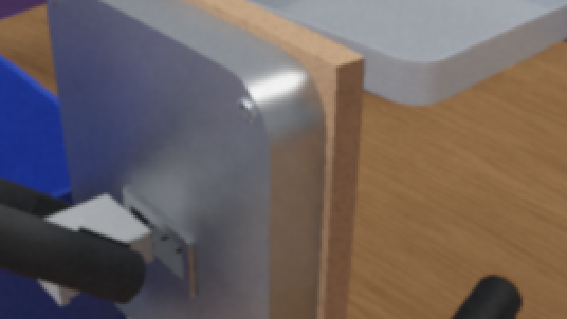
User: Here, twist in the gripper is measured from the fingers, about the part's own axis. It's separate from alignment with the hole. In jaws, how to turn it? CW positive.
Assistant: -6°

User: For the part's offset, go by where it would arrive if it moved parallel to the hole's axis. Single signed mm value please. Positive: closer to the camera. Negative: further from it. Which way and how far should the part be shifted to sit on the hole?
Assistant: 10

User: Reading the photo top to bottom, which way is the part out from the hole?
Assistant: Toward the top
